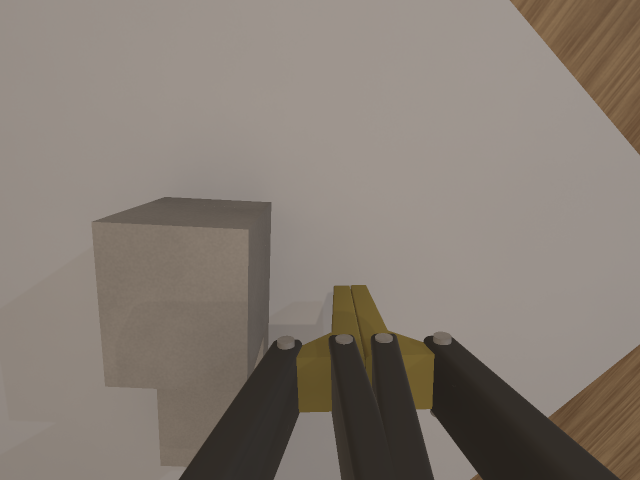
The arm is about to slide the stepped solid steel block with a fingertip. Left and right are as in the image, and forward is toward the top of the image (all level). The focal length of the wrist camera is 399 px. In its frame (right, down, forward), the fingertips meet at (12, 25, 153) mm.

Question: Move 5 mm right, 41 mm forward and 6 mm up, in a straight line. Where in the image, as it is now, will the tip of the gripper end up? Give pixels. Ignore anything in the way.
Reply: (368, 199)

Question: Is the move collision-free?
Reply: Yes.
